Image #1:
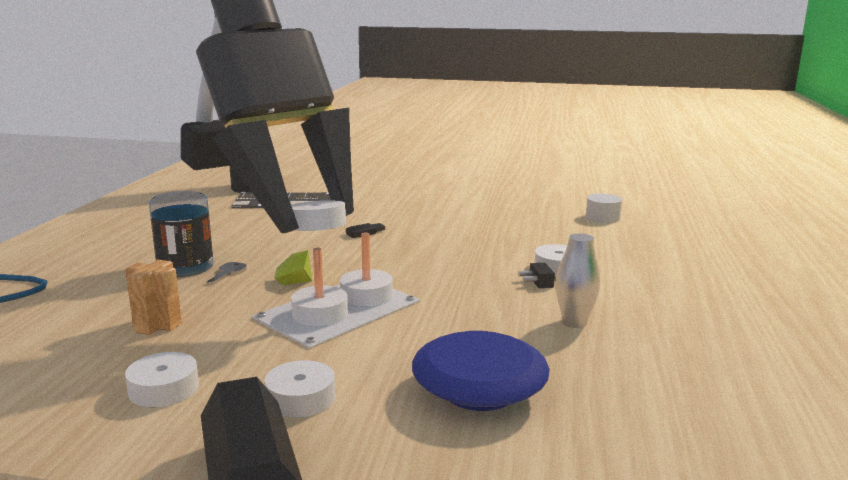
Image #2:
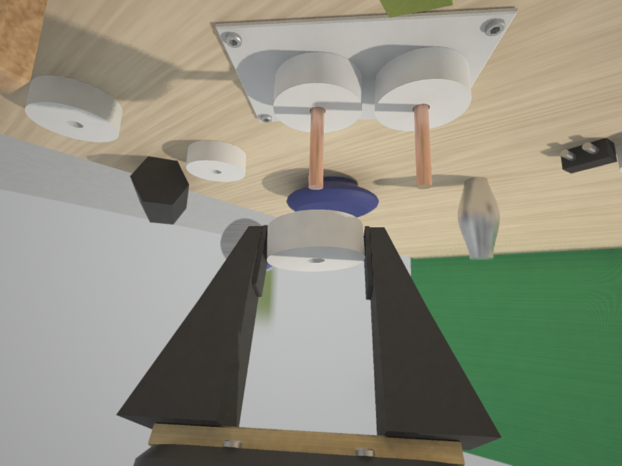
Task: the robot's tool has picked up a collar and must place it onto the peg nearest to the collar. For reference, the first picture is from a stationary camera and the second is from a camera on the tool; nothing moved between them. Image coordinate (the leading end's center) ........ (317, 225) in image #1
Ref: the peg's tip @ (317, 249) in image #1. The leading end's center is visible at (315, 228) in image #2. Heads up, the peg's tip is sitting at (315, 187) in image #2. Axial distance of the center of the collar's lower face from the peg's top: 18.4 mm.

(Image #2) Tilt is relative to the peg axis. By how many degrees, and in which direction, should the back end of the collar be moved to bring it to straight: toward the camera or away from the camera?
8.1°, away from the camera
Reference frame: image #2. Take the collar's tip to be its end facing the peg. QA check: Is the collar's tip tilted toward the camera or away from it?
The tip is tilted 8.1° away from the camera.
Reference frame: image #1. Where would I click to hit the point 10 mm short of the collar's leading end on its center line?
(316, 211)
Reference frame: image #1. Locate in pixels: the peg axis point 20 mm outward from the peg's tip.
(316, 223)
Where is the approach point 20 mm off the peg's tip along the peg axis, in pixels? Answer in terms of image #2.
(314, 231)
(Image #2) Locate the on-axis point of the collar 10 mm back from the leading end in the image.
(315, 249)
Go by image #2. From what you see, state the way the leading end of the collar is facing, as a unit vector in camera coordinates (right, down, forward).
[-0.02, -0.94, 0.33]
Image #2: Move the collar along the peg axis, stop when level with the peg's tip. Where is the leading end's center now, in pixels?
(316, 188)
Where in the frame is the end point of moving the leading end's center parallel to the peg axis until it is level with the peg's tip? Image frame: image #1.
(318, 249)
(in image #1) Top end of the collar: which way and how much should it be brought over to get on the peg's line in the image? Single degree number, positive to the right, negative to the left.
2.1°
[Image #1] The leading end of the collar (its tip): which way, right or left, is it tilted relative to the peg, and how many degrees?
Right, 2.1°
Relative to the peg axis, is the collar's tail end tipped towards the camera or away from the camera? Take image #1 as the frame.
away
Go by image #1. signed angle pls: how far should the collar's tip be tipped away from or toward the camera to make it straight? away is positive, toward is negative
+8.3°
